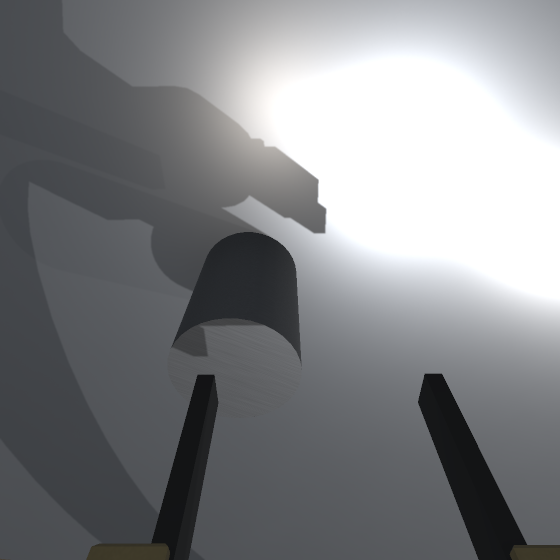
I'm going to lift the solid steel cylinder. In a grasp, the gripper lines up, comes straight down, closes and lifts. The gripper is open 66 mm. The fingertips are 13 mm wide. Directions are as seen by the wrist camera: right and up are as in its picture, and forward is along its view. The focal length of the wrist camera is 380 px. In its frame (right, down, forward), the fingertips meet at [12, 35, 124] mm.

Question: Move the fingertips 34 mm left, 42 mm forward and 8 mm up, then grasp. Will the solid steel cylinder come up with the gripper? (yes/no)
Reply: yes

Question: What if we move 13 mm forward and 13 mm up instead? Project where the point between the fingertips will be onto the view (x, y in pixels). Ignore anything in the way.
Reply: [314, 341]

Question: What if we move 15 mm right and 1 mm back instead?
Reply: [365, 387]

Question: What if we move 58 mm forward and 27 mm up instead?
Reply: [305, 296]

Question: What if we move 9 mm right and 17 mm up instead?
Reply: [346, 334]
